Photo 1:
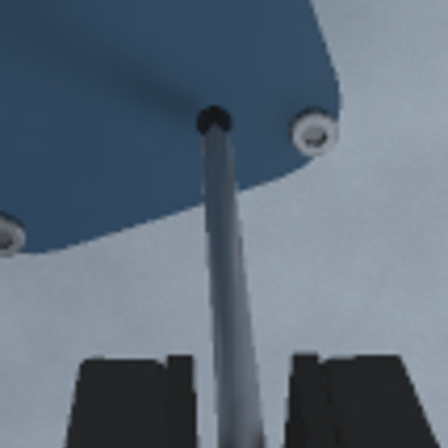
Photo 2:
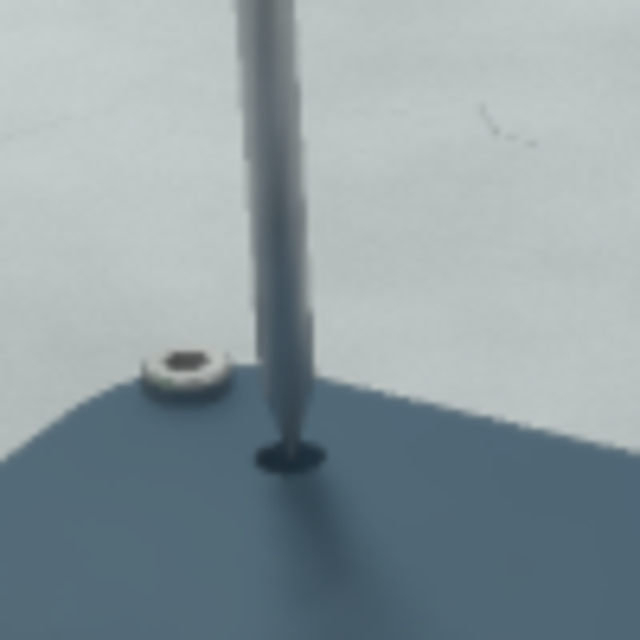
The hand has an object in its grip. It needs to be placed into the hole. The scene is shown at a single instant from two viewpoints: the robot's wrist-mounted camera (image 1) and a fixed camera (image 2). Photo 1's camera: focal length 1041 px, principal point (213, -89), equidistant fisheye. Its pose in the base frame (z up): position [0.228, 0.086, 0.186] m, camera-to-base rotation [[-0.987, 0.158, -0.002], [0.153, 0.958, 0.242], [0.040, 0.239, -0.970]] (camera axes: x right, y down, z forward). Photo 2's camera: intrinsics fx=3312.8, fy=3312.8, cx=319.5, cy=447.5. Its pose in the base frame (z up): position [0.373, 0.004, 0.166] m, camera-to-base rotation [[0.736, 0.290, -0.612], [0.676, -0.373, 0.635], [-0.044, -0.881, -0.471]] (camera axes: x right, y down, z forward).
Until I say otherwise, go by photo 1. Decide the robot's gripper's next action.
It's lined up and straight, so guide it straight in.
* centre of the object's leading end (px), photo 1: (214, 124)
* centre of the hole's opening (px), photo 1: (214, 122)
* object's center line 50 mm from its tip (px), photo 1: (233, 350)
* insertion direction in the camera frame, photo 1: [-0.04, -0.24, 0.97]
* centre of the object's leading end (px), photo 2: (291, 454)
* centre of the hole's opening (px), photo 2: (289, 458)
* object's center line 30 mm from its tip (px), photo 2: (267, 45)
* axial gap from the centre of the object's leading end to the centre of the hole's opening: 0.2 mm
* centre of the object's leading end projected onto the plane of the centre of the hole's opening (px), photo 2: (291, 456)
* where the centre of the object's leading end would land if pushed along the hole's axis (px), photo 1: (214, 124)
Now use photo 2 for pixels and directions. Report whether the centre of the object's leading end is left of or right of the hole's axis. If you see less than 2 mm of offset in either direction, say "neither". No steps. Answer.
neither
